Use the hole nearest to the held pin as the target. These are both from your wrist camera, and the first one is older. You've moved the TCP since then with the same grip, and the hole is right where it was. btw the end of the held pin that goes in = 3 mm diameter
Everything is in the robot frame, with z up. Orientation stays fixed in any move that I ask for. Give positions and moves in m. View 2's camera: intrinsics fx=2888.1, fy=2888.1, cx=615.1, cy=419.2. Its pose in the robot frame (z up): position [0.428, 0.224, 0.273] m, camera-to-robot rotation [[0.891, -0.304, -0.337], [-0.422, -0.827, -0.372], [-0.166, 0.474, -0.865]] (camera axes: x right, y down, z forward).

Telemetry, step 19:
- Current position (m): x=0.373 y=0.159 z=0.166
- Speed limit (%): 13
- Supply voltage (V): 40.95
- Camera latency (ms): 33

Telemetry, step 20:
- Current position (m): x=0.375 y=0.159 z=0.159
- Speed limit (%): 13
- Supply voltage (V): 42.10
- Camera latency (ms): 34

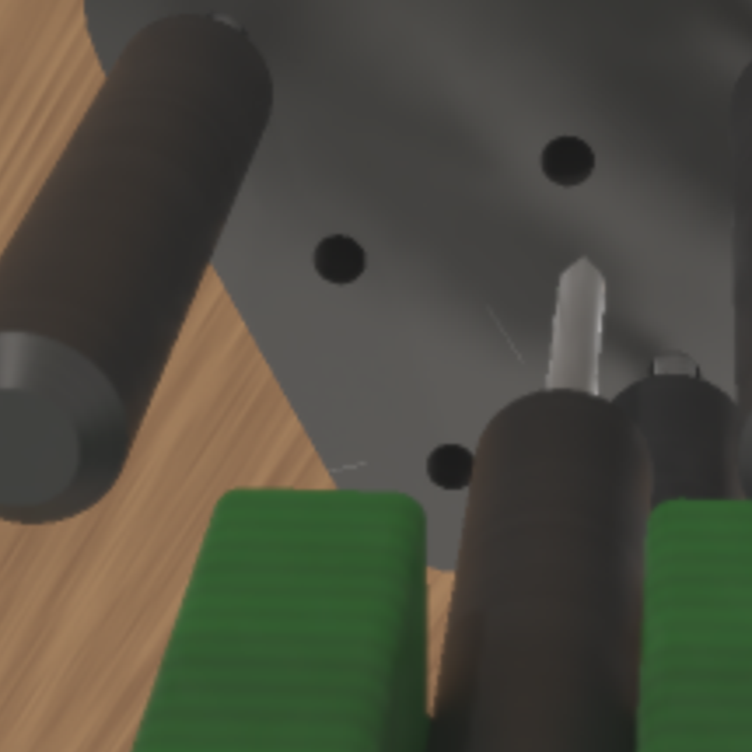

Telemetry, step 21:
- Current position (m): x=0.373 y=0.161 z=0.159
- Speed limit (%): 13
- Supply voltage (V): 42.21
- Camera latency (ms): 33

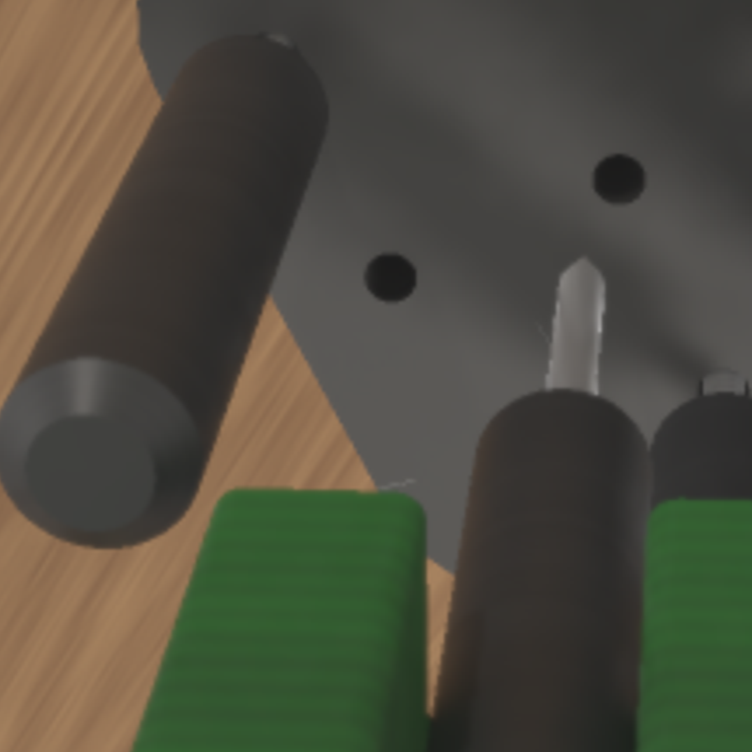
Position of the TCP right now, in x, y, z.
x=0.373 y=0.161 z=0.159
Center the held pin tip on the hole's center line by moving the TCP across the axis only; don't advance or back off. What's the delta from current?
x=0.003 y=0.002 z=-0.001
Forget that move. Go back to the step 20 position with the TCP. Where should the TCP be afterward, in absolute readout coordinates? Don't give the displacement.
x=0.375 y=0.159 z=0.159
